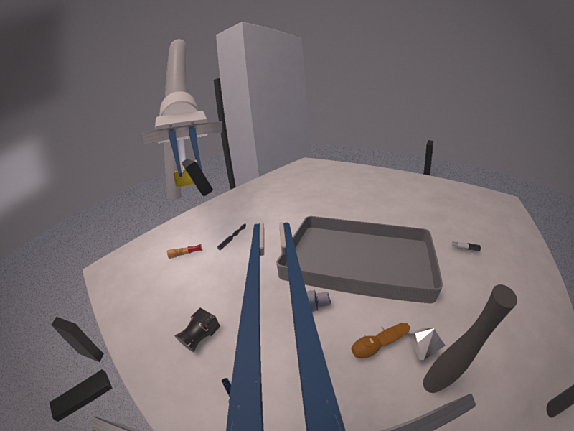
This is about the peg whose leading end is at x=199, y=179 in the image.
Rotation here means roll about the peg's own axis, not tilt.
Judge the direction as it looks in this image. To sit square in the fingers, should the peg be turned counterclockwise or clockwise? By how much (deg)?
clockwise, 24°

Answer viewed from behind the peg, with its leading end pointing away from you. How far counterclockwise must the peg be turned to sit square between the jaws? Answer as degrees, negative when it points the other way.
+24

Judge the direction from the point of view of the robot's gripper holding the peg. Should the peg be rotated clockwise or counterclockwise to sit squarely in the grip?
counterclockwise

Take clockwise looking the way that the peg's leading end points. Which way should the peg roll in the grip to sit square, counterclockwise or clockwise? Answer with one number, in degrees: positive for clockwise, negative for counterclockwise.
-24
